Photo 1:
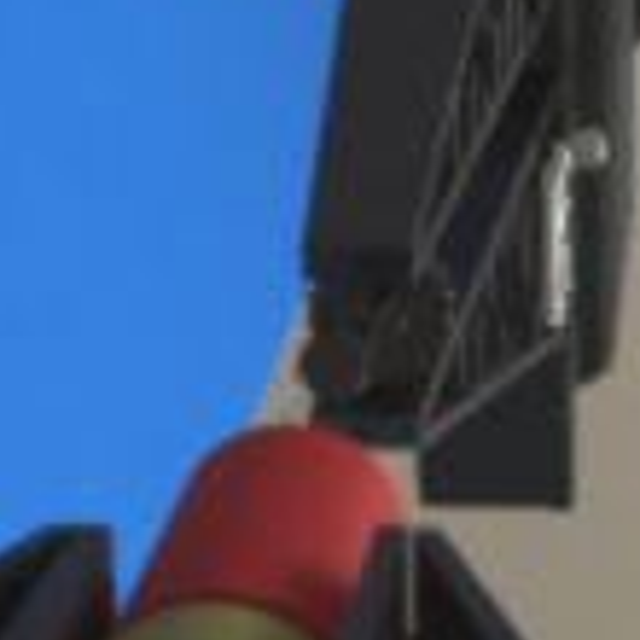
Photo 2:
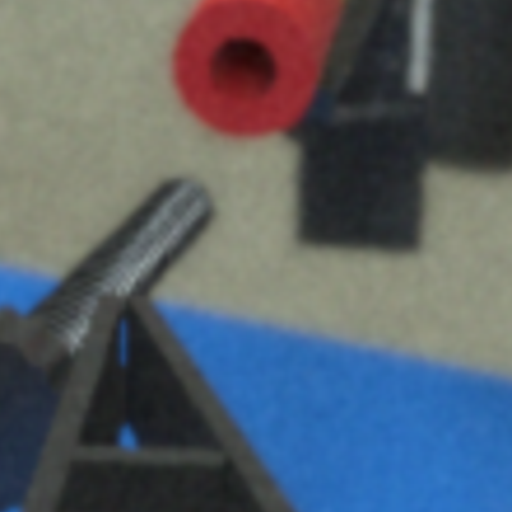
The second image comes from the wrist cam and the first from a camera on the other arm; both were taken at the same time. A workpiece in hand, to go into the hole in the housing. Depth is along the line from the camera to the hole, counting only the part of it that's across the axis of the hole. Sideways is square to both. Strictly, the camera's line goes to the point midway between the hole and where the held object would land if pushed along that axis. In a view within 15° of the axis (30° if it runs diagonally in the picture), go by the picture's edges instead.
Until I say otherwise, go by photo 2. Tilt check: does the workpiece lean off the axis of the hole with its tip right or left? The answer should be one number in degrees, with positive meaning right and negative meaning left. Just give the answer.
9

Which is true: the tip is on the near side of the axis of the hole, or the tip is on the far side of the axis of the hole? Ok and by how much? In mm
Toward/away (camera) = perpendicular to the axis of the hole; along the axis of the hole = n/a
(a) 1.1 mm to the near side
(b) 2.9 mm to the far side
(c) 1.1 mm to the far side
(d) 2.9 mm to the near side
c

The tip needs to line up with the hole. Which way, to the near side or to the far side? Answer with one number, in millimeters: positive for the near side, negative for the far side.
1.1

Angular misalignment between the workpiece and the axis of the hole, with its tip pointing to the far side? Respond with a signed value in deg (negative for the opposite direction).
-4

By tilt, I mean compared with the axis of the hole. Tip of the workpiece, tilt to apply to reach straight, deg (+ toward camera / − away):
-4°
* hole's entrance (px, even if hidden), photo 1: (290,531)
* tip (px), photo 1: (332,366)
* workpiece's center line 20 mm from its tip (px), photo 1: (364,328)
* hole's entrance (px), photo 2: (243,69)
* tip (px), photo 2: (184,205)
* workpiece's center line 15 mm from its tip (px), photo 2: (105,287)
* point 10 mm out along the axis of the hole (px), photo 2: (225,106)
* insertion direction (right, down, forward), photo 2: [0.12, -0.35, 0.93]
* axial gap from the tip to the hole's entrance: 29.0 mm
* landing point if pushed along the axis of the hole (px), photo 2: (243,82)
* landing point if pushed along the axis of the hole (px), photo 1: (269,531)
